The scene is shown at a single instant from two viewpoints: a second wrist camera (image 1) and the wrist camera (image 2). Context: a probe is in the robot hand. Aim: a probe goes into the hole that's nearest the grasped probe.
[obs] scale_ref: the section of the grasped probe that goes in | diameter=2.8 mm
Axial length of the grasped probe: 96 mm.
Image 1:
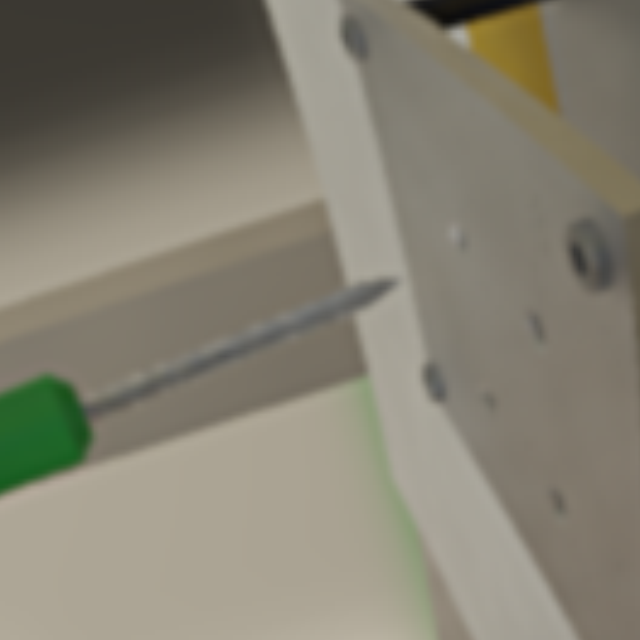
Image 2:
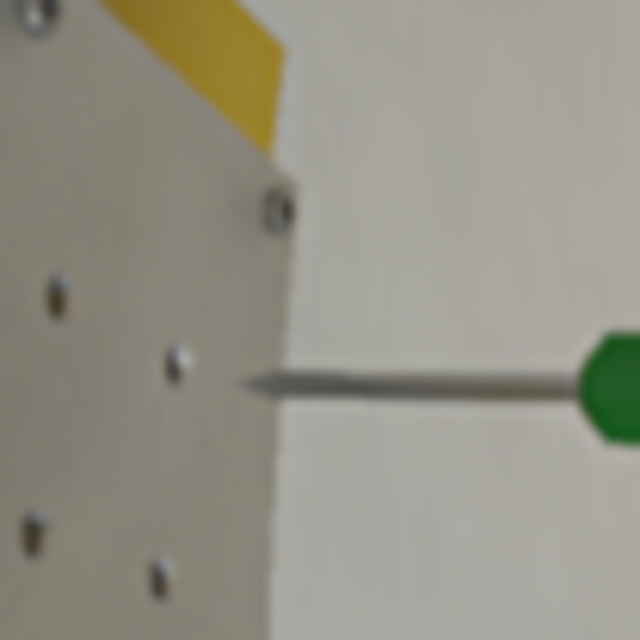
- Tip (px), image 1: (401,279)
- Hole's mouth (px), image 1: (458,239)
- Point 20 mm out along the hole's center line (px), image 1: (281,298)
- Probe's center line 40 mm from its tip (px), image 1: (44,427)
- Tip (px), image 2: (238,384)
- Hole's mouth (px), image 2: (178,367)
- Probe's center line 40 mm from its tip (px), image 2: (638,388)
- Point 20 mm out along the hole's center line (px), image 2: (361,354)
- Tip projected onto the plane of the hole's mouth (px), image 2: (170,389)
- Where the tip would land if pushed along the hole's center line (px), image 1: (467,257)
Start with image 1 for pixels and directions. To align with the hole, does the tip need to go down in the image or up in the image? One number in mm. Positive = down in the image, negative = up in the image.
-2.0
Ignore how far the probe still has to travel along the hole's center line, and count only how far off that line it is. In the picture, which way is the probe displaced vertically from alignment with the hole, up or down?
Down
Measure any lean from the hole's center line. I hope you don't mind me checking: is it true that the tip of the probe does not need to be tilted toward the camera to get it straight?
No
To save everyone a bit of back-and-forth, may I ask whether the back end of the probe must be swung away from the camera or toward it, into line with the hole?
Away
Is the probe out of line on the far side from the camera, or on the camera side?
On the camera side, 1.6 mm.
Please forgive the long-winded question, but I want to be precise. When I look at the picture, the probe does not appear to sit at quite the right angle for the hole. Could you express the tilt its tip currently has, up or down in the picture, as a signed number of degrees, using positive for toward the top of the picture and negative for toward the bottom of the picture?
+4°
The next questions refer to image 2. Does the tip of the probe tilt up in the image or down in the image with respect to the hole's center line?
Up
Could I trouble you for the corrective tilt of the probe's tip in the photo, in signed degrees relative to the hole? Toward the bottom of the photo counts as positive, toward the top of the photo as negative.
+4°
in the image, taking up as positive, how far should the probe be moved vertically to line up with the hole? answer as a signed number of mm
+1.9 mm
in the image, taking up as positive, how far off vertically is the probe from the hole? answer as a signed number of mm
-1.9 mm
